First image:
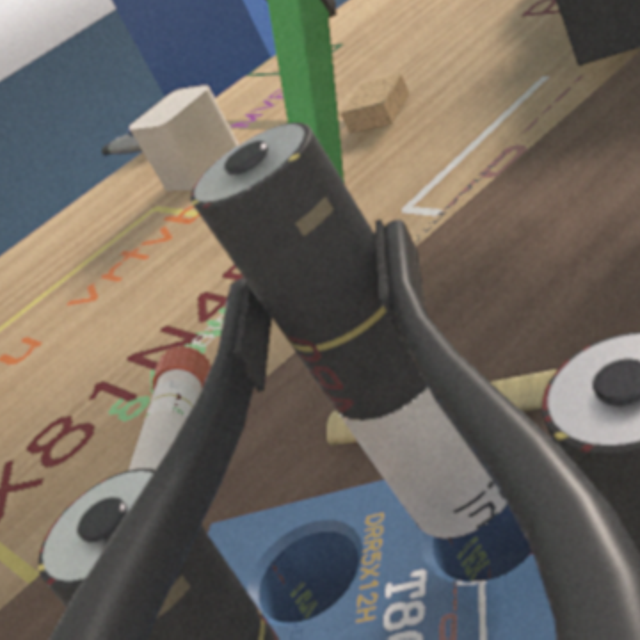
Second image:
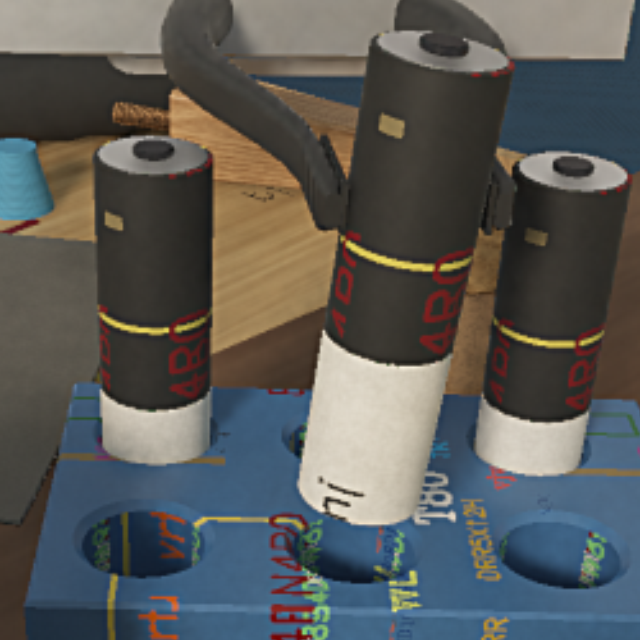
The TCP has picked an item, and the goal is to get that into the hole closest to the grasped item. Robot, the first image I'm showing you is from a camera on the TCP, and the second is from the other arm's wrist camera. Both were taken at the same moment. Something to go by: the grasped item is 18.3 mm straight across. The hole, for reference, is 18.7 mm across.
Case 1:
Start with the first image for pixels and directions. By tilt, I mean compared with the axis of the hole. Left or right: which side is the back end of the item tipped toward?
Left
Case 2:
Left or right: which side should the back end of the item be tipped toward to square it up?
Right
